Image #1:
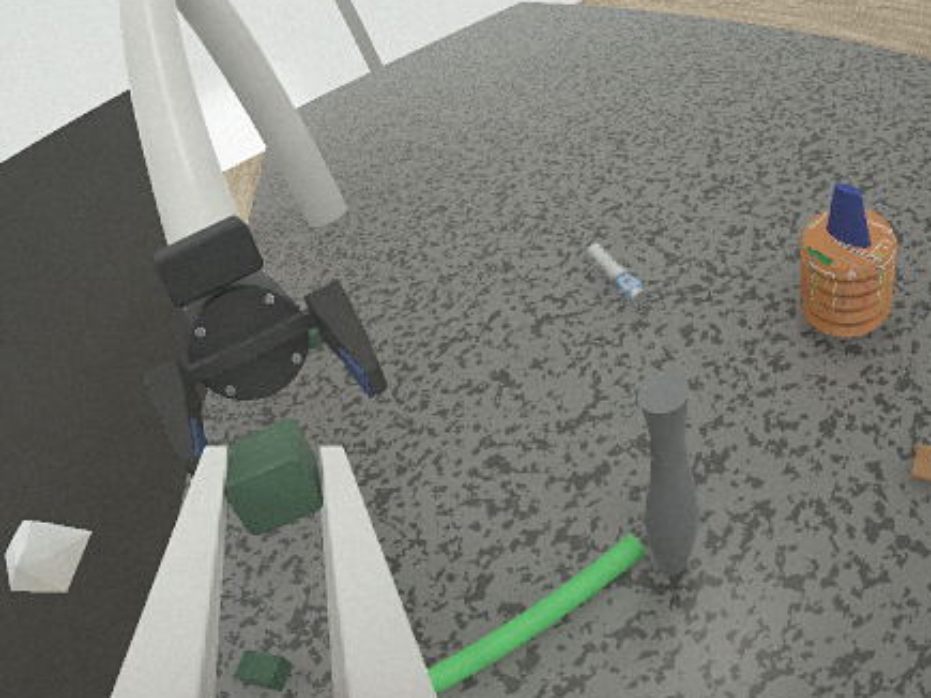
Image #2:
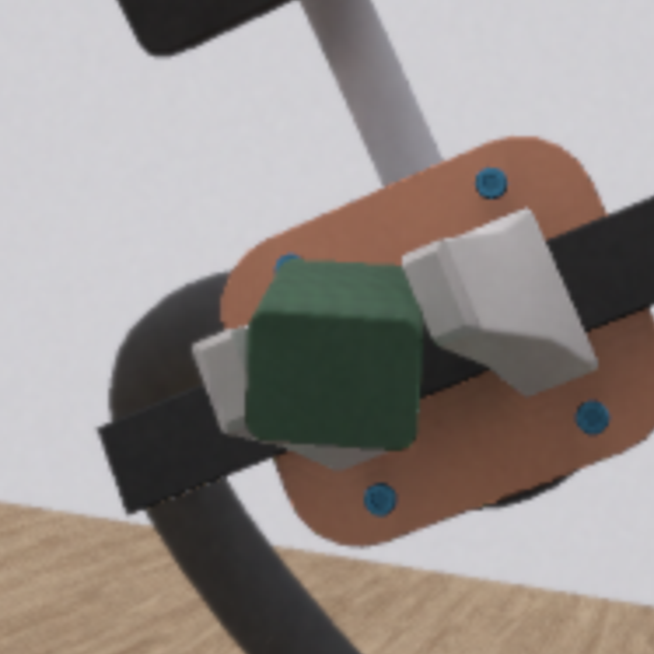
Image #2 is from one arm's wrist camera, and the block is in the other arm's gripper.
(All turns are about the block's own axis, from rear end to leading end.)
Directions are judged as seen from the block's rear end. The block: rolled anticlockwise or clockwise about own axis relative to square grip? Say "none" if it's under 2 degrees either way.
anticlockwise

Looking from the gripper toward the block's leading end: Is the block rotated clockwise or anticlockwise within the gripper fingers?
anticlockwise

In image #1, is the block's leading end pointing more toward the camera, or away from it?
away

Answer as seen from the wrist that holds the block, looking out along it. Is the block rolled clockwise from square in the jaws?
no

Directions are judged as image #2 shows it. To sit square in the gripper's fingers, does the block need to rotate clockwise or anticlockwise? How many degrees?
anticlockwise, 27 degrees
